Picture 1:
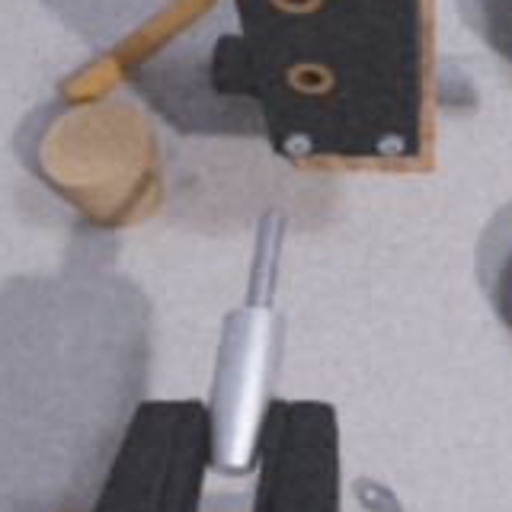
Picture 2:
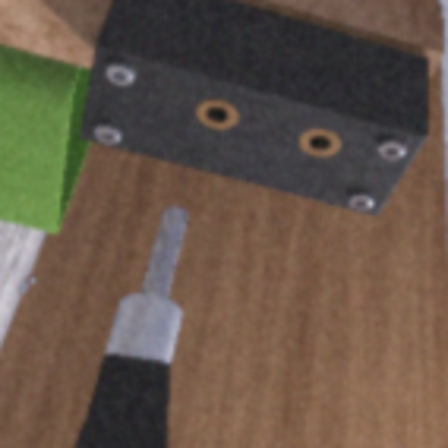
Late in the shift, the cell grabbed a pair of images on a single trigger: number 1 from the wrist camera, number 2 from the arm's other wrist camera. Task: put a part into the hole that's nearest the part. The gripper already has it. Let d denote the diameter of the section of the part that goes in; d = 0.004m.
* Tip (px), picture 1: (273,212)
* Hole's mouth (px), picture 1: (310,78)
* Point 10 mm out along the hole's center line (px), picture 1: (303,124)
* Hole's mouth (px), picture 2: (217,114)
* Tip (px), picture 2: (176,211)
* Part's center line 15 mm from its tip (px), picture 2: (155,291)
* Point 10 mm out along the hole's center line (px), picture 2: (207,155)
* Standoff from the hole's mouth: 25.4 mm
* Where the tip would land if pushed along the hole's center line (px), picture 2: (206,99)
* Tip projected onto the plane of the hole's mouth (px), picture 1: (293,88)
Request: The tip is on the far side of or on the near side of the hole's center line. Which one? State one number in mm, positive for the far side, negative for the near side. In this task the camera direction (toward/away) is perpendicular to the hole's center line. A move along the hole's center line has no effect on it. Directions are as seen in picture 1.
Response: 3.6
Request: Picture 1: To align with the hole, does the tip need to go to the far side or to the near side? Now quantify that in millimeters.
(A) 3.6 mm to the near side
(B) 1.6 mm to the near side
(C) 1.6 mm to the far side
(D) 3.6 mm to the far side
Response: A
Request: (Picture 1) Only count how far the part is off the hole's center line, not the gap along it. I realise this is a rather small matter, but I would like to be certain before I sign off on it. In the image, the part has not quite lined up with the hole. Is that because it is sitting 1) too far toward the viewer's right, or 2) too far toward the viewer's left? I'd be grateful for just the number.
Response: 2
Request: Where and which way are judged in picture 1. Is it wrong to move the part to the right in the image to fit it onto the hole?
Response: No
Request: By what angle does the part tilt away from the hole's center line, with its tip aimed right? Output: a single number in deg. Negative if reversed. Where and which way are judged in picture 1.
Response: 0
